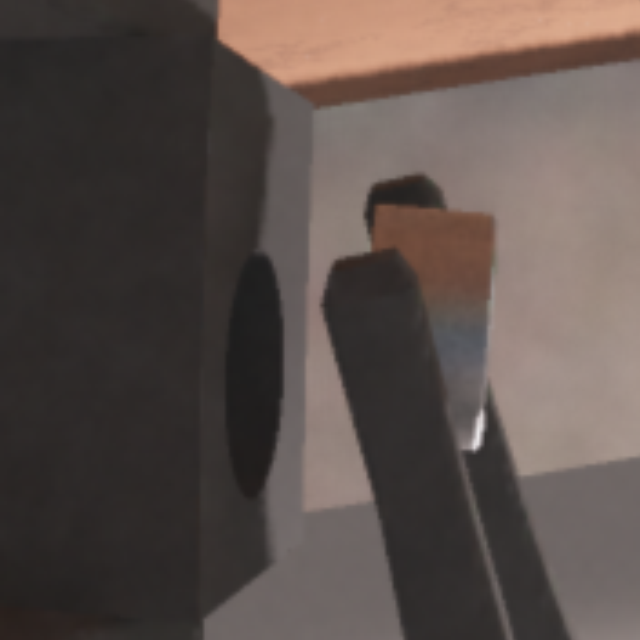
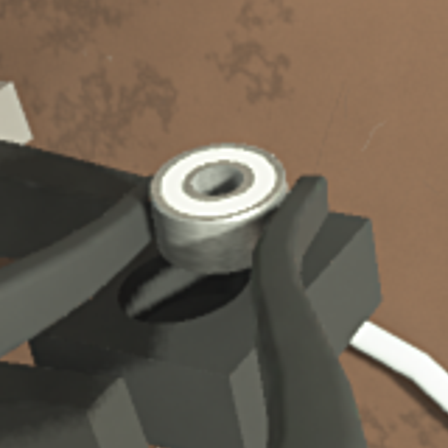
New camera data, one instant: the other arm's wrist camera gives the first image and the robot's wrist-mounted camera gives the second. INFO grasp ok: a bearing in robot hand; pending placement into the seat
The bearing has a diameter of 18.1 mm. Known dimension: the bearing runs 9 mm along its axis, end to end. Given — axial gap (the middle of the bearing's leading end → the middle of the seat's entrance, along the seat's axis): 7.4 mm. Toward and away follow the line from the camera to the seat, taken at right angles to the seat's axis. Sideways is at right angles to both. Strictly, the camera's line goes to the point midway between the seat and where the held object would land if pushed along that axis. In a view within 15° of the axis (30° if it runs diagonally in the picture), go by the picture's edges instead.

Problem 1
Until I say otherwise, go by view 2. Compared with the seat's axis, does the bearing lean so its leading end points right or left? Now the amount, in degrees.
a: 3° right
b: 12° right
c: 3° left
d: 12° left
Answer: c
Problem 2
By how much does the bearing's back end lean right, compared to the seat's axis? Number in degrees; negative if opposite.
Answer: 3
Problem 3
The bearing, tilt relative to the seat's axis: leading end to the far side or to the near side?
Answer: far side
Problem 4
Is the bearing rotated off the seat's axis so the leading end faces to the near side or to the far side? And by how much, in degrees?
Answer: far side, 7°
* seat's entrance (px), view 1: [257, 374]
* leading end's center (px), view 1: [368, 322]
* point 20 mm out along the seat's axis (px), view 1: [528, 383]
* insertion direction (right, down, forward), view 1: [-1.00, -0.02, 0.08]
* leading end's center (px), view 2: [224, 230]
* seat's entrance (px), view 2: [185, 282]
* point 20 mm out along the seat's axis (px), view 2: [158, 162]
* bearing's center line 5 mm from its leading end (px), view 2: [220, 202]
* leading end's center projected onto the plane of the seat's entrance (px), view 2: [232, 272]
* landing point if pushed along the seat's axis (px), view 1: [274, 319]
